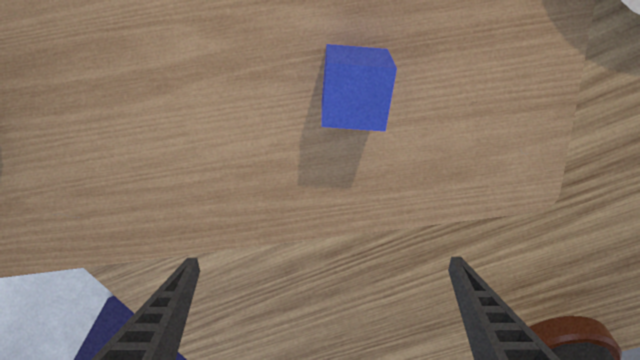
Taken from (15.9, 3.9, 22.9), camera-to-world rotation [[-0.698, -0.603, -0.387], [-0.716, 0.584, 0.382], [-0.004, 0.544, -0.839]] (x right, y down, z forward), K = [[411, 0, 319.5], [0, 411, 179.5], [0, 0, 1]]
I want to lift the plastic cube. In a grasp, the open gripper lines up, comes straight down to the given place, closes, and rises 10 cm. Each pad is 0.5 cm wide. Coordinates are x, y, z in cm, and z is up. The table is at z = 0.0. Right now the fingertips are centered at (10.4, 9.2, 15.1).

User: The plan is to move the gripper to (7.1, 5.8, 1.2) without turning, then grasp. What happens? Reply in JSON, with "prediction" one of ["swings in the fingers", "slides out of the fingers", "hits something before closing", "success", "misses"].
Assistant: {"prediction": "hits something before closing"}
